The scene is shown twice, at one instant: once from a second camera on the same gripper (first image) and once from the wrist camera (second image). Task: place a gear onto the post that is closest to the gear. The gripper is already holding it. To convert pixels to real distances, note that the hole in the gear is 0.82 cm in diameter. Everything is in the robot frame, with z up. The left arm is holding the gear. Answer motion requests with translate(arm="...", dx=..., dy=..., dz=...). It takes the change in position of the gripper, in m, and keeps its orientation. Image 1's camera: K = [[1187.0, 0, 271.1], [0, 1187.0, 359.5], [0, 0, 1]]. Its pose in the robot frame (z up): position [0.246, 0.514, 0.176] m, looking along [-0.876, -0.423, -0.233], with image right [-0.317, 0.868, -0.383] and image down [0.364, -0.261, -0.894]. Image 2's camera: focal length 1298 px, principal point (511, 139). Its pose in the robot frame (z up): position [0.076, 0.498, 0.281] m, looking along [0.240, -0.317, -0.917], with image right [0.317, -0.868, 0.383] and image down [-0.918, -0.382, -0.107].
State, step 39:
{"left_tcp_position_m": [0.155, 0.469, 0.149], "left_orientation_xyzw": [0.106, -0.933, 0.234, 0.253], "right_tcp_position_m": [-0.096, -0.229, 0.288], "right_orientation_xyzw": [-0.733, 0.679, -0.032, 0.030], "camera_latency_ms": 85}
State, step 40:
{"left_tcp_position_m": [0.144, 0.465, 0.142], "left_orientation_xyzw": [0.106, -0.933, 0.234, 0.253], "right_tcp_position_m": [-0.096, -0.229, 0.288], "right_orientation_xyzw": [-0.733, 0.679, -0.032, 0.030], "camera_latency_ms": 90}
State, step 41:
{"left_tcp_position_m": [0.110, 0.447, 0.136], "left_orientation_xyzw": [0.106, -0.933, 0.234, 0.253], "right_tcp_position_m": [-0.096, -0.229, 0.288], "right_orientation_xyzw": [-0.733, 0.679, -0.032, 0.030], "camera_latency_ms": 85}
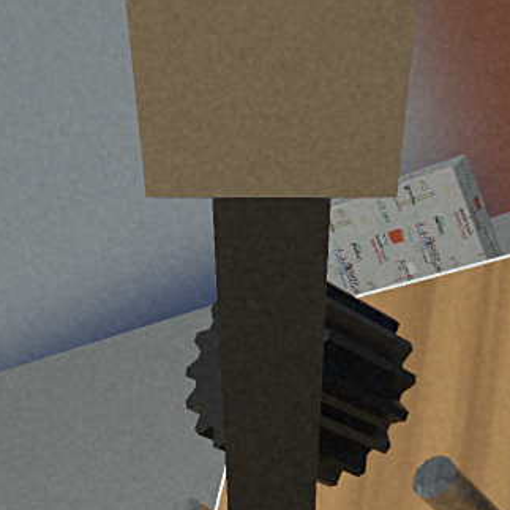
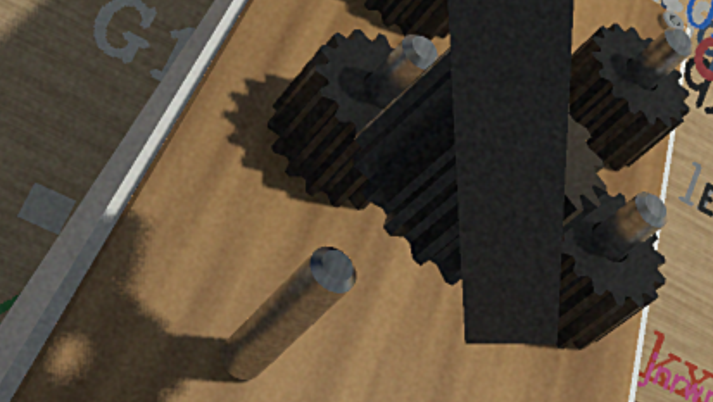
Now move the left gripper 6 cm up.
translate(arm="left", dx=0.000, dy=0.000, dz=0.060)
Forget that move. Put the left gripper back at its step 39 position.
translate(arm="left", dx=0.045, dy=0.022, dz=0.013)
